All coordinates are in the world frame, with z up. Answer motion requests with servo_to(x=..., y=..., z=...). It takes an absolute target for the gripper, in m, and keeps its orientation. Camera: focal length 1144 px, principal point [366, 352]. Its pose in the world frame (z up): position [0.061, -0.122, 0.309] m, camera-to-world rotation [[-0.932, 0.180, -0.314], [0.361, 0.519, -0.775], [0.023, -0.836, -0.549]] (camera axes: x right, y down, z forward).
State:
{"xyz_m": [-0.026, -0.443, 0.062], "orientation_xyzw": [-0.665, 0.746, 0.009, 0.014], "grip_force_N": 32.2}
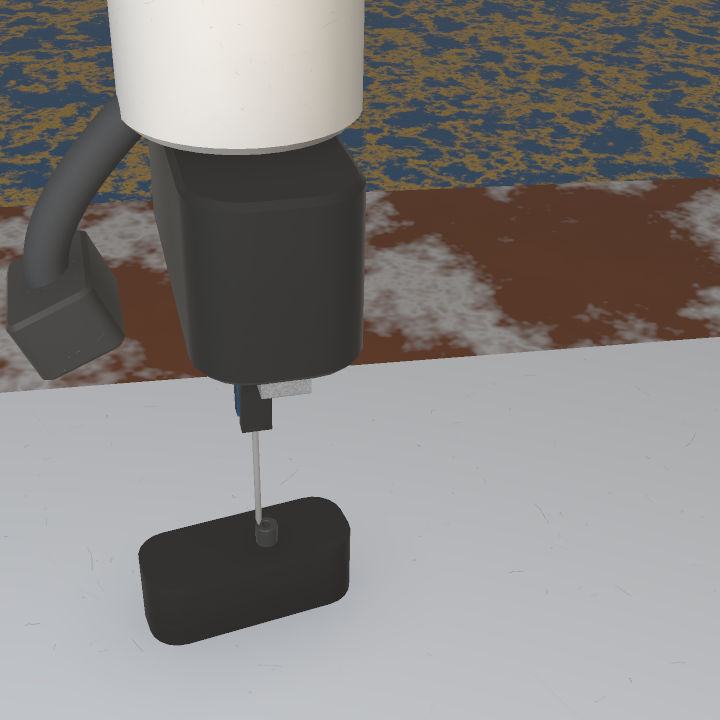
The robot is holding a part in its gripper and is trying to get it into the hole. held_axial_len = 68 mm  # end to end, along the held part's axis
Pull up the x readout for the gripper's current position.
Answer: -0.026
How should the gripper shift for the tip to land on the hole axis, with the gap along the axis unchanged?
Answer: servo_to(x=-0.029, y=-0.443, z=0.062)
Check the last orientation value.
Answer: [-0.665, 0.746, 0.009, 0.014]
